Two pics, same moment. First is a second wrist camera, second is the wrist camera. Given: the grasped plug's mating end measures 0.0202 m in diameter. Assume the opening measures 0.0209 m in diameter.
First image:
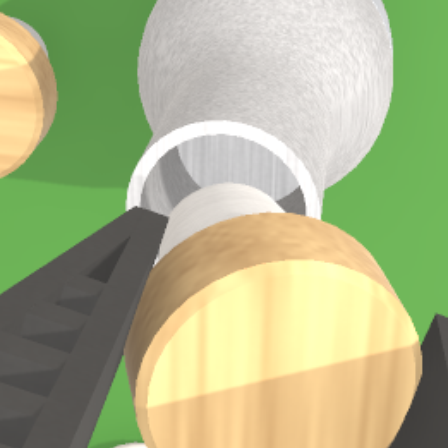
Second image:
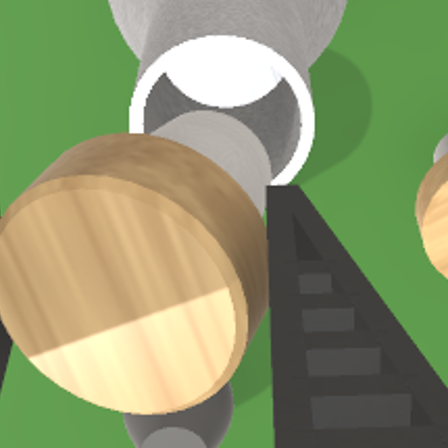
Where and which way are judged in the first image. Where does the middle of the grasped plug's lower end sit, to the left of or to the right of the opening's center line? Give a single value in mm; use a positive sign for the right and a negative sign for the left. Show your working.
Tip at (225, 243), opening at (223, 214)
Gap along the axis ≈ 10.9 mm
Pushed straight in, it lands at (234, 210)
Its miss has a component of 9.6 px to the right
Scale that way ≈ 8.09 px/mm
Offset = 9.6 / 8.09 = 1.2 mm
Final answer: +1.2
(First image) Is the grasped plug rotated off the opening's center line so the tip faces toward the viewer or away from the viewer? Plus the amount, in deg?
0 degrees
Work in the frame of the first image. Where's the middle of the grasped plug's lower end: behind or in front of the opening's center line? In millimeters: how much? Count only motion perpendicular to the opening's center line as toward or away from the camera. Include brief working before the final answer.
The first image: tip at (225, 243), opening at (223, 214)
The second image: tip at (211, 168), opening at (222, 125)
Let g be the gap along the axis, d the offset away from the first image's camera, and s the offset to the right in the first image
s ≈ 1.2 mm
In the first image it looks 3.1 mm out along the axis: 0.37 g + 0.93 d - 0.01 s = 3.1
In the second image it looks 5.3 mm out along the axis: 0.39 g - 0.91 d + 0.12 s = 5.3
Solving: g = 10.9 mm, d = -1.0 mm
Final answer: in front, 1.0 mm
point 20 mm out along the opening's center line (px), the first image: (203, 278)
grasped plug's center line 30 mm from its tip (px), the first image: (279, 380)
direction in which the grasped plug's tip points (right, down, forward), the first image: [-0.28, -0.52, 0.81]
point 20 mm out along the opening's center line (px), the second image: (219, 193)
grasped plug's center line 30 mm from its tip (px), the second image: (121, 292)
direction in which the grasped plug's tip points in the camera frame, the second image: [0.29, -0.50, 0.82]
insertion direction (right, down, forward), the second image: [0.00, -0.50, 0.86]
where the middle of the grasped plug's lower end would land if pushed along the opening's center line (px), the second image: (213, 132)
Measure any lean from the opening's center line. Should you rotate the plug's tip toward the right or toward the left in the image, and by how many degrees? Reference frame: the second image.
Toward the left, 17°
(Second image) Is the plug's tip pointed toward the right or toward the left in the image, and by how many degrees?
Toward the right, 17°
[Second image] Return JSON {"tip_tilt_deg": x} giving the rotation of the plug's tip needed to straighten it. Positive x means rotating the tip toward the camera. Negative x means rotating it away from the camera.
{"tip_tilt_deg": -2}
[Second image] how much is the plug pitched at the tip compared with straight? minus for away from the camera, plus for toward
+2°
